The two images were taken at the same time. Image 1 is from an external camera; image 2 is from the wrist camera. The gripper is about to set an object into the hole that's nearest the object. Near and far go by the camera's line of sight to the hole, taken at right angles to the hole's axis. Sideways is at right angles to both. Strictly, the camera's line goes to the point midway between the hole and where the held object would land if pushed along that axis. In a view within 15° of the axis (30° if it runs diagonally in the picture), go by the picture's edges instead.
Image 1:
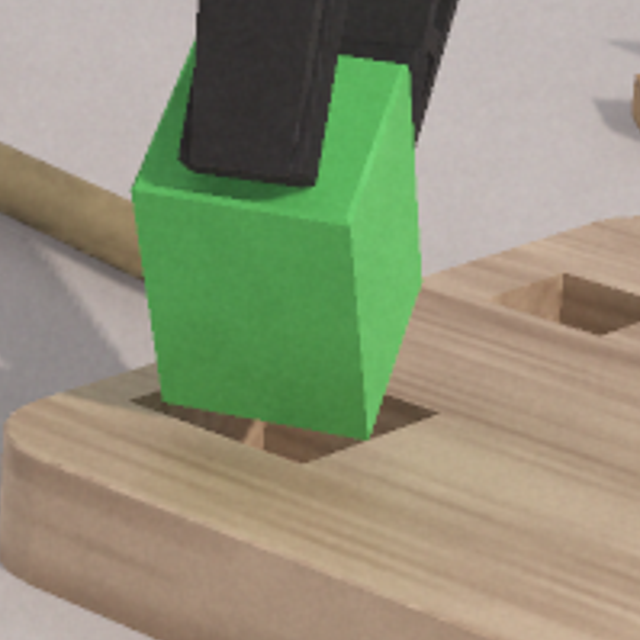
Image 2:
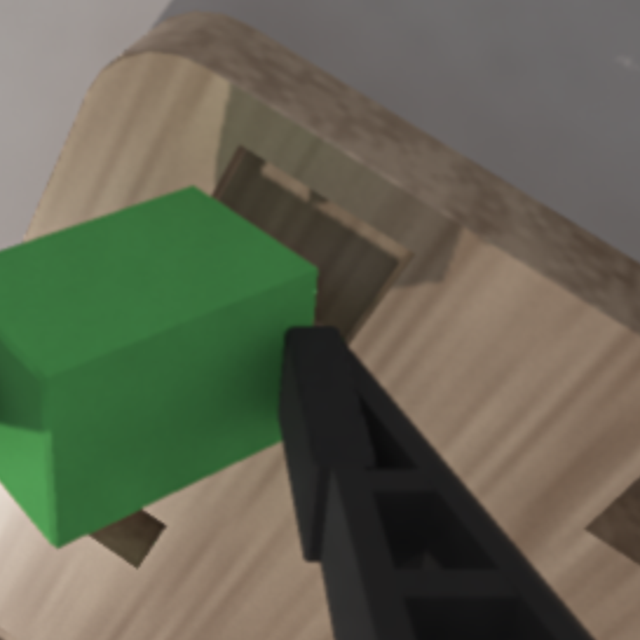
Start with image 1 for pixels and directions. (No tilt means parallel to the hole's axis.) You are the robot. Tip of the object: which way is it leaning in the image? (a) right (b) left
a
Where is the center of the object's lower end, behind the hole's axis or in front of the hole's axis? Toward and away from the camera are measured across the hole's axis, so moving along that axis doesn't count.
in front
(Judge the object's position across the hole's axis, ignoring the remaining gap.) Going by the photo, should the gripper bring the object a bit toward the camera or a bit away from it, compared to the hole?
A bit away from the camera, 1 mm.
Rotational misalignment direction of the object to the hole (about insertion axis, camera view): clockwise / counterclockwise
counterclockwise
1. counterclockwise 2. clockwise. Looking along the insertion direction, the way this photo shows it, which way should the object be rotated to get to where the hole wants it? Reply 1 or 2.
2
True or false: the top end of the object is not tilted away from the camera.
True
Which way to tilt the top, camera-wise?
Away from the camera.
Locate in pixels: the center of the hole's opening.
x=284, y=407
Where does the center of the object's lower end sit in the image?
x=294, y=344
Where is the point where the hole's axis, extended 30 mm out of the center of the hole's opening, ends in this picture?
x=304, y=141
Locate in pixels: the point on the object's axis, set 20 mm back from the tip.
x=281, y=219
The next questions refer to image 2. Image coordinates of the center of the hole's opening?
x=281, y=269
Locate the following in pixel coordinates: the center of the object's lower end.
x=251, y=304
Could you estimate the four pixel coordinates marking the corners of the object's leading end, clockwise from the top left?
x=199, y=189, x=317, y=269, x=304, y=423, x=196, y=334
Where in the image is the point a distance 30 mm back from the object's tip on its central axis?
x=31, y=394
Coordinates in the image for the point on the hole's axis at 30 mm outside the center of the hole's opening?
x=187, y=409
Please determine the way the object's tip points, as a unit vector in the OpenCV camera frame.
[0.83, -0.30, 0.47]
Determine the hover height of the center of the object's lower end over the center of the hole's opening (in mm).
8 mm
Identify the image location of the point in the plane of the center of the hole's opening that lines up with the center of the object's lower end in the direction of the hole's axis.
x=272, y=273
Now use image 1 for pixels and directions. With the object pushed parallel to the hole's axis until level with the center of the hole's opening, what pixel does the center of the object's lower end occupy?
x=289, y=411
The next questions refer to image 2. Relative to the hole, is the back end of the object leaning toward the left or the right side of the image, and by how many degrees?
Toward the left side, 28 degrees
